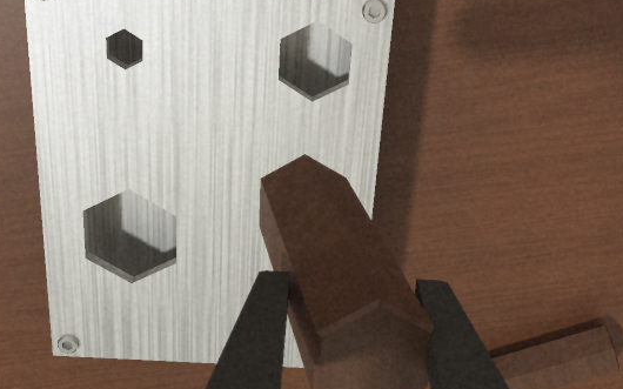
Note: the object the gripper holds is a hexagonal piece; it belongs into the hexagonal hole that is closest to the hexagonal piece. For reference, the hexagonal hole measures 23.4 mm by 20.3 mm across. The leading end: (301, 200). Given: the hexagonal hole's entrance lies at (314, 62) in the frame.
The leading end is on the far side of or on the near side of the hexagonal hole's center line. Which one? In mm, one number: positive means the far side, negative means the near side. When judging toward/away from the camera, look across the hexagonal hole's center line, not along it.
2.2

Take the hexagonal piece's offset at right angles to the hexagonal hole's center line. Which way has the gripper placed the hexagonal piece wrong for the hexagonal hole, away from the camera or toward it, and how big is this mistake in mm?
Away from the camera, 2.2 mm.

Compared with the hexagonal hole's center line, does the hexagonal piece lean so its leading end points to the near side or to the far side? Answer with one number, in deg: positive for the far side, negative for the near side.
2

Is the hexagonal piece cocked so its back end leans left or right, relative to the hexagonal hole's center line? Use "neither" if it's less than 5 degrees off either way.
right

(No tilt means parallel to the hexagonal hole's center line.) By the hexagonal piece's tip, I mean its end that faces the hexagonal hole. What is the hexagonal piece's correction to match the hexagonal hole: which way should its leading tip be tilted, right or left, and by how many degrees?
Right, 9 degrees
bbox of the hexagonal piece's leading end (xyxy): [262, 159, 341, 239]
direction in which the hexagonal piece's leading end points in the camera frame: [-0.18, -0.45, 0.87]
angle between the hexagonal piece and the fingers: 11 degrees
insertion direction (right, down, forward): [-0.02, -0.49, 0.87]
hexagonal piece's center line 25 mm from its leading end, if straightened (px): (301, 256)
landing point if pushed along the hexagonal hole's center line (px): (302, 69)
